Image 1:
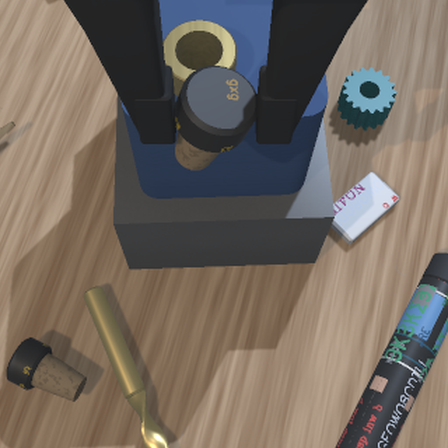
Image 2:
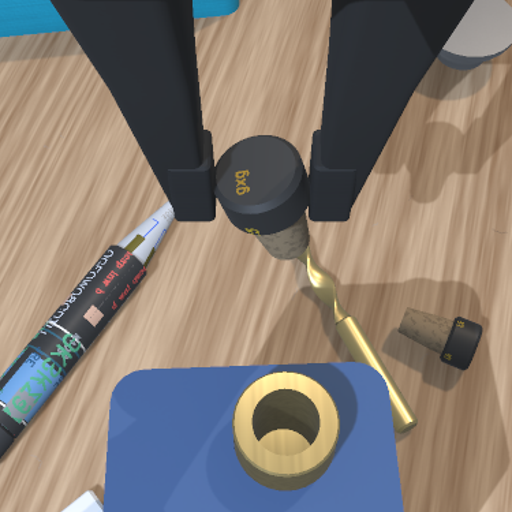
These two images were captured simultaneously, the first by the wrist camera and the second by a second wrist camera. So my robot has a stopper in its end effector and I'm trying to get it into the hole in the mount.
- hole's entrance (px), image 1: (199, 50)
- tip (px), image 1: (193, 152)
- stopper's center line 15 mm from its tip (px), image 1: (209, 121)
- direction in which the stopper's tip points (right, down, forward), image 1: [-0.24, 0.46, 0.85]
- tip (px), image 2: (287, 240)
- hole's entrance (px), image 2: (286, 421)
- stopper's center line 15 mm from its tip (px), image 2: (269, 200)
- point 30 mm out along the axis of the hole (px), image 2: (290, 357)
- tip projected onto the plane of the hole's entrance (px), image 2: (286, 260)
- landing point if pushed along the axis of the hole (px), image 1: (194, 167)
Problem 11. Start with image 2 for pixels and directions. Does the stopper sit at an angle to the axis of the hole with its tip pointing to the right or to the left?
right
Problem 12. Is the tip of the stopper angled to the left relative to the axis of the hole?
no
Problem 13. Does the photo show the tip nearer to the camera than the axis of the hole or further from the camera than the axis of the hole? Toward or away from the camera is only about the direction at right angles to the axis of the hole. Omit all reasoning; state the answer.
further
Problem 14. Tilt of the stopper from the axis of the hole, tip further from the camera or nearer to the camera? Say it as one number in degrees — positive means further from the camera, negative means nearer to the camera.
2
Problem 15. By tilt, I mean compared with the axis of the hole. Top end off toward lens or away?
toward
